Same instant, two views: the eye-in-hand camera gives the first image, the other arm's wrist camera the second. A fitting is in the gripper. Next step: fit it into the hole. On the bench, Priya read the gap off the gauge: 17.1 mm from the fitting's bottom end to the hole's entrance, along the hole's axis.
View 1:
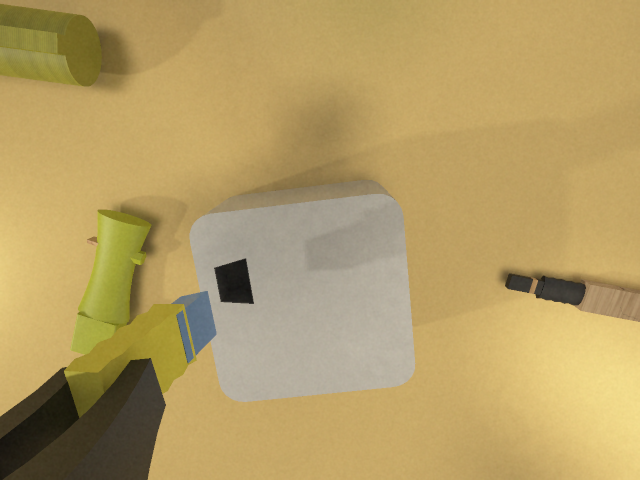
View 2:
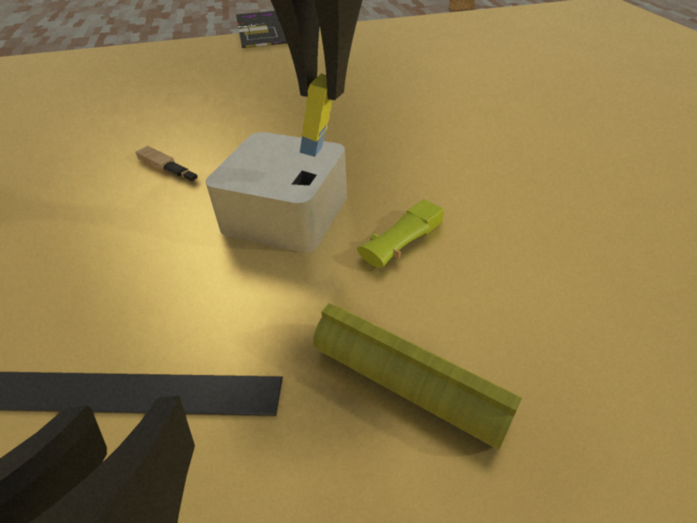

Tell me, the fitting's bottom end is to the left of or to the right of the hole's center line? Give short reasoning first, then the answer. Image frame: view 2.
Leading end at (311, 150), hole at (304, 178)
Gap along the axis ≈ 17.1 mm
Pushed straight in, it lands at (314, 179)
Its miss has a component of 9.4 px right
Scale that way ≈ 1.94 px/mm
Offset = 9.4 / 1.94 = 4.8 mm
Answer: Right

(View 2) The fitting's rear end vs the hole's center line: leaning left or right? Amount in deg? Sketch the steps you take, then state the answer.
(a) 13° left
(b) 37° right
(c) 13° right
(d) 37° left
Leading end at (311, 150)
30 mm back along its center line: (321, 93)
If it were straight, that would be at (305, 89)
The difference has a component of 15.4 px right
At about 2.26 px/mm, that's 15.4 / 2.26 = 6.8 mm
Its rear end leans asin(6.8 / 30) = 13° that way, so its leading end points left
Answer: c

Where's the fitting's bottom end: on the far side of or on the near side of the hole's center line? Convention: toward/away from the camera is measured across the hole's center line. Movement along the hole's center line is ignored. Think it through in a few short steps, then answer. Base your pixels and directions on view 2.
View 2: leading end at (311, 150), hole at (304, 178)
View 1: leading end at (199, 312), hole at (233, 283)
Let g be the gap along the axis, d the offset away from view 2's camera, and s the offset to the right in view 2
s ≈ 4.8 mm
In view 2 it looks 13.4 mm out along the axis: 0.84 g + 0.54 d - 0.01 s = 13.4
In view 1 it looks -3.6 mm across the axis (right is positive): 0.91 d - 0.41 s = -3.6
Solving: g = 17.2 mm, d = -1.8 mm
Answer: Near side

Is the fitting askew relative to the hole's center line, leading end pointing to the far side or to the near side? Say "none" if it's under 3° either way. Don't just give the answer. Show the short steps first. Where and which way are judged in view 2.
Leading end at (311, 150)
30 mm back along its center line: (321, 93)
If it were straight, that would be at (305, 89)
The difference has a component of 2.7 px to the near side
At about 0.95 px/mm, that's 2.7 / 0.95 = 2.8 mm
Its rear end leans asin(2.8 / 30) = 5° that way, so its leading end points to the far side
Answer: Far side

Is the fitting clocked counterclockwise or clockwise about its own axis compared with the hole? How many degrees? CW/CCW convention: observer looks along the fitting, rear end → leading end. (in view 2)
0°

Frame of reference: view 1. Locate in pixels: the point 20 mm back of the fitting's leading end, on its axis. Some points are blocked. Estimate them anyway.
(148, 355)

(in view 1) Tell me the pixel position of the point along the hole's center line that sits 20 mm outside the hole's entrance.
(215, 312)

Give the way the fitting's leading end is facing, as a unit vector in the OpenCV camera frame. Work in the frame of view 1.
[0.25, -0.28, 0.93]

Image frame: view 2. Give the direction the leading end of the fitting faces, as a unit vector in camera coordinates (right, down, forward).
[-0.21, 0.66, 0.72]

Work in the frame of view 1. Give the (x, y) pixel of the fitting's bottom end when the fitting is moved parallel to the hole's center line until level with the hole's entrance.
(216, 287)

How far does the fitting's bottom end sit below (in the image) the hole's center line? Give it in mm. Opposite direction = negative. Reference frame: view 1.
1.2

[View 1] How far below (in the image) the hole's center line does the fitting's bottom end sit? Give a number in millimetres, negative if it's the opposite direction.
1.2

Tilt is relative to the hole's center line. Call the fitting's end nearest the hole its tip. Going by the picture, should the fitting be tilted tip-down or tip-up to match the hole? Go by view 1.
tip-down

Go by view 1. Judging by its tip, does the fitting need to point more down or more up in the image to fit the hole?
down

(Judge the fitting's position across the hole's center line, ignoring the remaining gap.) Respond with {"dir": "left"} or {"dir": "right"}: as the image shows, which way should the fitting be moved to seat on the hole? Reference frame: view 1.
{"dir": "right"}
